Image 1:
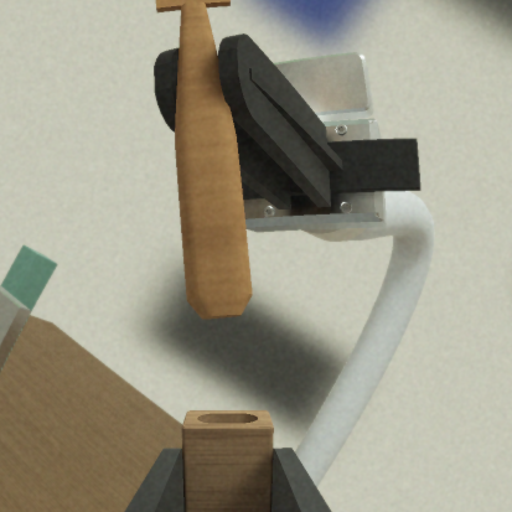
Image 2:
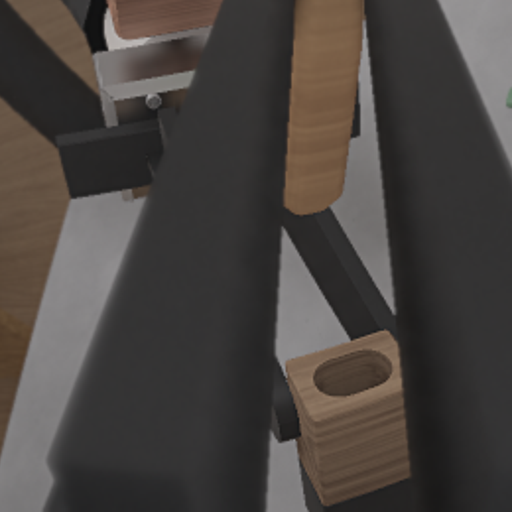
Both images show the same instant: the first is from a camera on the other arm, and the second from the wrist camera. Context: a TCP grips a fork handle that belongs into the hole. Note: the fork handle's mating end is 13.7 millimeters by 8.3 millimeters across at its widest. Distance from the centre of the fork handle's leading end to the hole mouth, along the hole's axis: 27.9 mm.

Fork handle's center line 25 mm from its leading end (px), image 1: [211, 202]
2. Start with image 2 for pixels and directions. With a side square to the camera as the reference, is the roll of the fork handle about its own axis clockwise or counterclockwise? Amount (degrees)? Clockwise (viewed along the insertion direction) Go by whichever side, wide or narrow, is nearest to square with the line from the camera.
25 degrees counterclockwise
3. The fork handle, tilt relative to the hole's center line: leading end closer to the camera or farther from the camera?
Farther
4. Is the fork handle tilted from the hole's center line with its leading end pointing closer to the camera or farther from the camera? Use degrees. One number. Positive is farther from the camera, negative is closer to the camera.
7
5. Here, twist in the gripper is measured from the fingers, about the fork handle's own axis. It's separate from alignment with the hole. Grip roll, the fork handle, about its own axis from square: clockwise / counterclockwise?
Counterclockwise
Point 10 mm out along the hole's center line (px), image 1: [227, 380]
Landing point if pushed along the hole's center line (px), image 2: [316, 297]
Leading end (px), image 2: [308, 204]
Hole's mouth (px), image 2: [353, 372]
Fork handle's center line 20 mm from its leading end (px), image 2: [315, 131]
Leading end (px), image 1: [221, 316]
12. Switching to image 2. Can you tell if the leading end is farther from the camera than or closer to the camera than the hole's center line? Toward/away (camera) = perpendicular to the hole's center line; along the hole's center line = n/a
Farther
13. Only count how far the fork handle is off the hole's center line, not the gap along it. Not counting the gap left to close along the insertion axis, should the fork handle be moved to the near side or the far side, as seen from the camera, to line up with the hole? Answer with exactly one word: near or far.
near
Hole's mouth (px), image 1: [227, 418]
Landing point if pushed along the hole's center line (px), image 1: [222, 446]
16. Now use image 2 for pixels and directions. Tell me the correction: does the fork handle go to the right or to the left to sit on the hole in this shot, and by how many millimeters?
To the right, 6 millimeters
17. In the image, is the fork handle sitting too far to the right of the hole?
No
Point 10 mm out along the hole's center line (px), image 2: [351, 342]
